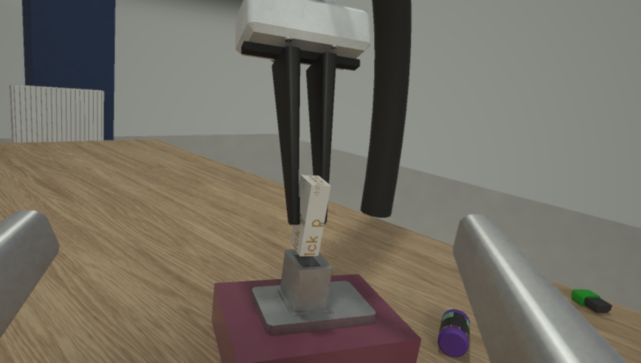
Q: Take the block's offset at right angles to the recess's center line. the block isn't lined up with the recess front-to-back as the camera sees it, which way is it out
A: forward, toward the camera

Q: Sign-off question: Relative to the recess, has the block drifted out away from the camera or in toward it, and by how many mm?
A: In toward the camera, 9 mm

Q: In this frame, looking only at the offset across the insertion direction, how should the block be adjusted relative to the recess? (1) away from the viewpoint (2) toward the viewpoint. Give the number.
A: 1

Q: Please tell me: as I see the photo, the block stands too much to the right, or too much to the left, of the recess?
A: Too much to the left

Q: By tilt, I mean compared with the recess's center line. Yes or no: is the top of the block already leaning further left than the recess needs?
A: no

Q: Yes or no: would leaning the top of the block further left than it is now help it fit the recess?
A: yes

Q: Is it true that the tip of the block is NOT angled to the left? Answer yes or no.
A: no
